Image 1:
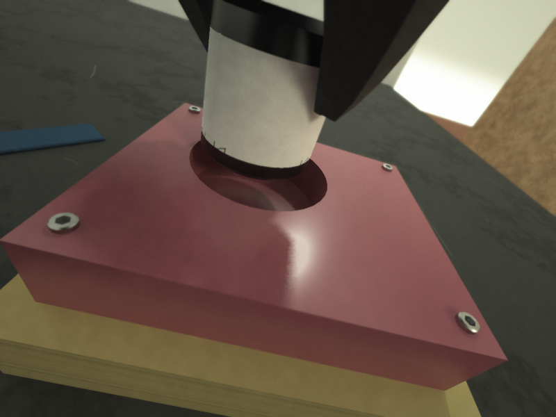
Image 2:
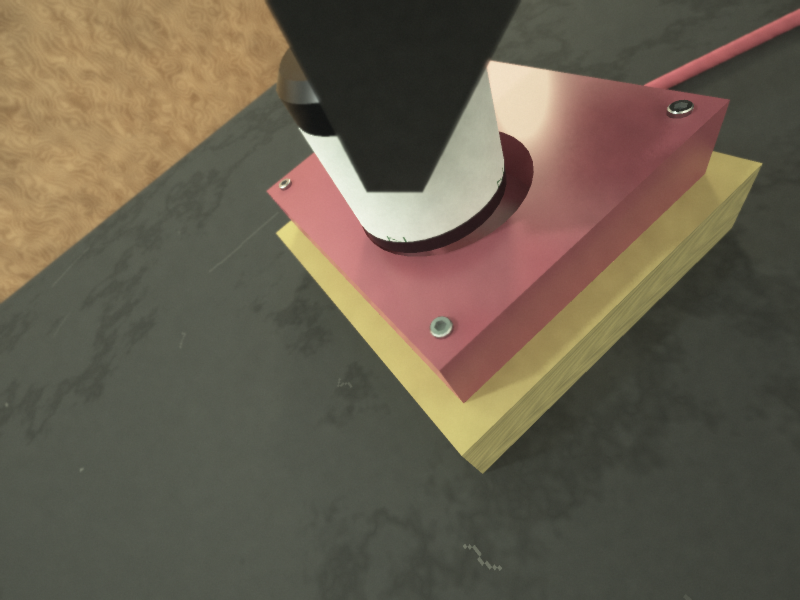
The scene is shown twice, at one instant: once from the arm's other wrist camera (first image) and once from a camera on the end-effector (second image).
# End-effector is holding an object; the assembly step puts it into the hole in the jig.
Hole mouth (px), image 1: [262, 165]
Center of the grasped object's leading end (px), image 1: [254, 153]
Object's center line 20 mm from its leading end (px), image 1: [270, 85]
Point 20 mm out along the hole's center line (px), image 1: [280, 96]
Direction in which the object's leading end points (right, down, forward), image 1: [-0.26, 0.75, 0.61]
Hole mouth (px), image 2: [440, 186]
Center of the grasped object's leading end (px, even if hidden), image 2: [433, 201]
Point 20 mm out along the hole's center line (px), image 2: [410, 106]
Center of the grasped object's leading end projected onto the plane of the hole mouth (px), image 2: [434, 204]
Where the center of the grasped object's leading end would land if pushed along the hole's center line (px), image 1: [254, 155]
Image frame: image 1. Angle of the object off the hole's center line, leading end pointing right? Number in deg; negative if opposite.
0
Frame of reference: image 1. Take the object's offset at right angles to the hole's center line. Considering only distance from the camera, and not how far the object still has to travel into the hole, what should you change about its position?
Move it closer to the camera
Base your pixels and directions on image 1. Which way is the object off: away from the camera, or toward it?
away
